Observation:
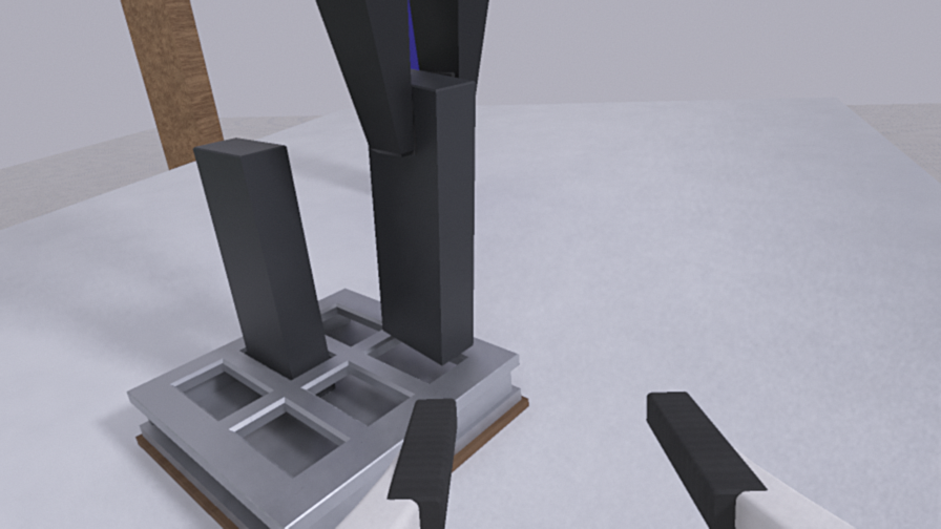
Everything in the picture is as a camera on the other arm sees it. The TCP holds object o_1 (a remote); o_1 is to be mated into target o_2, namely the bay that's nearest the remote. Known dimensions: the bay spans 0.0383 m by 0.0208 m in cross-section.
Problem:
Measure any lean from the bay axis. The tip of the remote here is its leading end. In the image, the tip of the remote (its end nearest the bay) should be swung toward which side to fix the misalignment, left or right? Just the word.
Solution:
right
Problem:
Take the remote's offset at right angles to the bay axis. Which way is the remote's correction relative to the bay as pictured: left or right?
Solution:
Left
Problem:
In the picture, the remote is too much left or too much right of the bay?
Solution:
Too much right
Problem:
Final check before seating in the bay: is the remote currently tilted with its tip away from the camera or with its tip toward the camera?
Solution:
It is tilted with its tip 6° away from the camera.
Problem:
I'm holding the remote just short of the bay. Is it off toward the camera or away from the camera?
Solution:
It's off away from the camera.
